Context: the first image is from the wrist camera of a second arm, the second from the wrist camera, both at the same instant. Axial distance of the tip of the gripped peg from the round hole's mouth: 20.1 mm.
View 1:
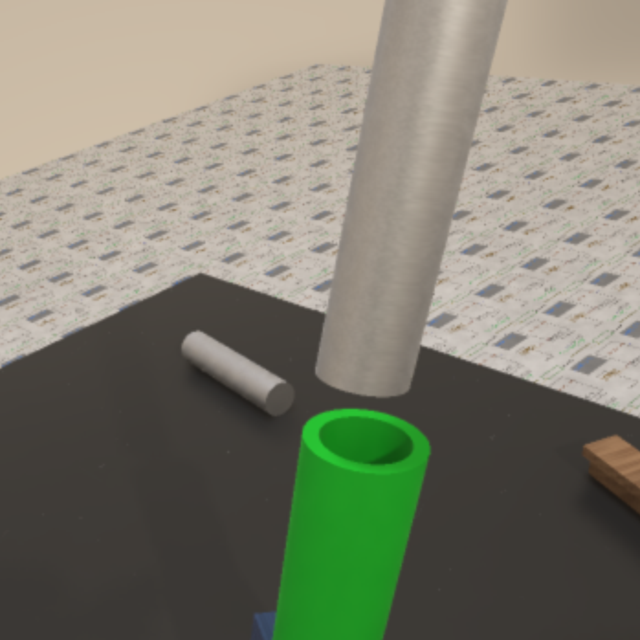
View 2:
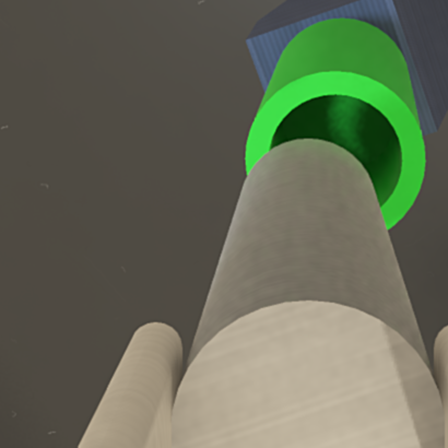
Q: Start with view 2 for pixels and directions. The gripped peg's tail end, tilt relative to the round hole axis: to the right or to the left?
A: right
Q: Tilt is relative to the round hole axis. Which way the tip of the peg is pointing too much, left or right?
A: It points too much to the left.
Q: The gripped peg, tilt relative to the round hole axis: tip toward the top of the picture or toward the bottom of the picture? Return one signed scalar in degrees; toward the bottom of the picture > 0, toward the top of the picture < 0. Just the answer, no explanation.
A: 6
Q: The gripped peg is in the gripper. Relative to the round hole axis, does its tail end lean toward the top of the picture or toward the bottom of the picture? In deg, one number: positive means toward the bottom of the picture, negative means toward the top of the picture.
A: -6
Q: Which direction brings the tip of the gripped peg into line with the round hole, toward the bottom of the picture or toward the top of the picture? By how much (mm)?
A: up, 4 mm
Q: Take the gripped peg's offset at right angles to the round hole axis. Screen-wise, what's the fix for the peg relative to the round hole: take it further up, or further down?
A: Take it further up on the screen.
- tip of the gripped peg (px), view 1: (362, 378)
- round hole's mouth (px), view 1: (365, 439)
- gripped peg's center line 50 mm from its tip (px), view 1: (407, 173)
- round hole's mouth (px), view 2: (335, 160)
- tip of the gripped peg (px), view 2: (308, 206)
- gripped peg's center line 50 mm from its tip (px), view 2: (308, 268)
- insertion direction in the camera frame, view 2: [0.04, -0.22, 0.97]
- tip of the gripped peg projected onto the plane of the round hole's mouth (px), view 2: (312, 178)
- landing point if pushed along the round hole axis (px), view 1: (349, 444)
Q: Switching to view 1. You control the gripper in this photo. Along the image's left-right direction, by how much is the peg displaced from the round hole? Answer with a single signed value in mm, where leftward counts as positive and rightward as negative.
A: +4 mm
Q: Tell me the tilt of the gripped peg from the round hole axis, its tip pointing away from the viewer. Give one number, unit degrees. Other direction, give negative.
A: -6
